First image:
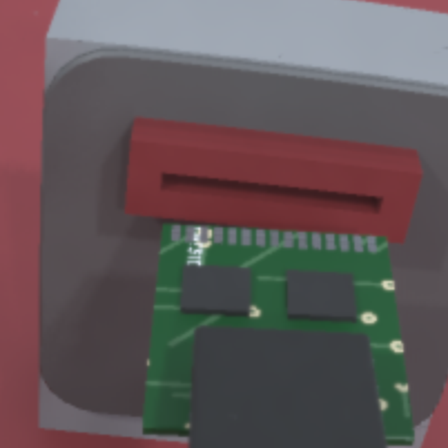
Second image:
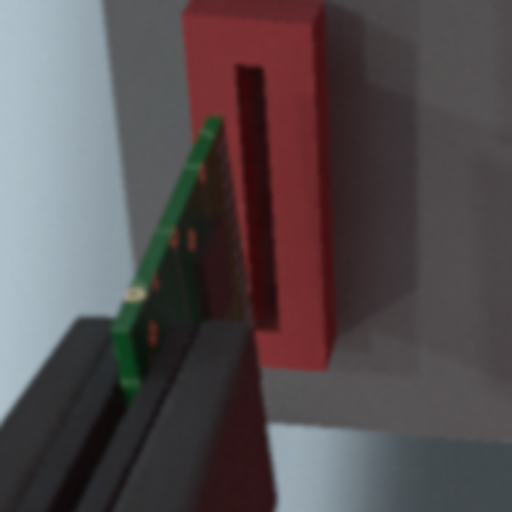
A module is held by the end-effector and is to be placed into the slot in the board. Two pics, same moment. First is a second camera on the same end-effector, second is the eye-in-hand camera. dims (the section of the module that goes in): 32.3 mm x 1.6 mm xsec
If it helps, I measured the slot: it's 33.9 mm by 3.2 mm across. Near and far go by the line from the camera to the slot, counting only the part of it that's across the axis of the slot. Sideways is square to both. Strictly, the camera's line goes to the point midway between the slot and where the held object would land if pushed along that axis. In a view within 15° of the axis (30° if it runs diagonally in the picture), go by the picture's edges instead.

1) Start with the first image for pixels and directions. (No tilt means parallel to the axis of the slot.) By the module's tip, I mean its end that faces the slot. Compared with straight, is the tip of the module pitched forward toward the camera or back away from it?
The tip is pitched forward toward the camera.
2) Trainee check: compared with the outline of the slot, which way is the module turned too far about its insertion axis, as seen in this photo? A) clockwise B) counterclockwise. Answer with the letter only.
B
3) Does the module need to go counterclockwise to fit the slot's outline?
No
